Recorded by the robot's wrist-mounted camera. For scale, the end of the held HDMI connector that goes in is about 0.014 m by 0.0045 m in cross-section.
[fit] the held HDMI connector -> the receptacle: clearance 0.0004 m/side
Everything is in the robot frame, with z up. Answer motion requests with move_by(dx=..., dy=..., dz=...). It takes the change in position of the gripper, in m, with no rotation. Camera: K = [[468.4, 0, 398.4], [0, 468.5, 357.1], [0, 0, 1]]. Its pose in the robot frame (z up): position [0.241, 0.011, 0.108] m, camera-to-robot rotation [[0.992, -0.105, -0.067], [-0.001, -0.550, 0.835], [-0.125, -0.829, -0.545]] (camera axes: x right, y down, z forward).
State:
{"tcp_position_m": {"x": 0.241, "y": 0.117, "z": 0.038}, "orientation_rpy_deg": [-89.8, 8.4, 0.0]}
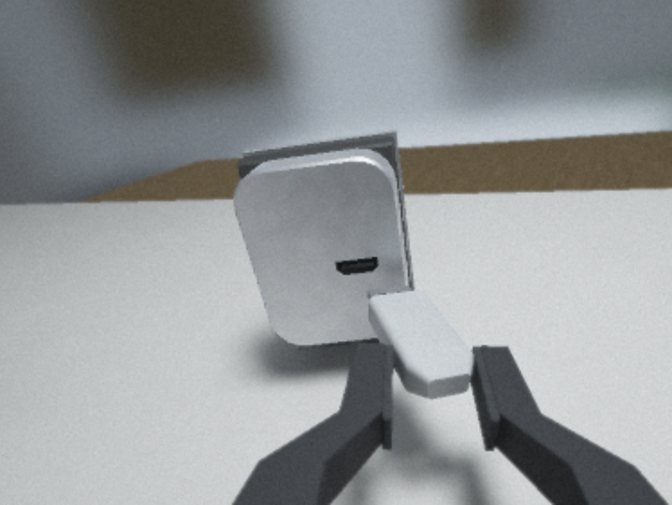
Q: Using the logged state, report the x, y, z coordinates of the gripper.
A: {"x": 0.241, "y": 0.117, "z": 0.038}
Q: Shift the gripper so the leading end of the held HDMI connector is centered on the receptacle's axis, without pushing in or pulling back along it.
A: move_by(dx=-0.010, dy=0.000, dz=0.007)
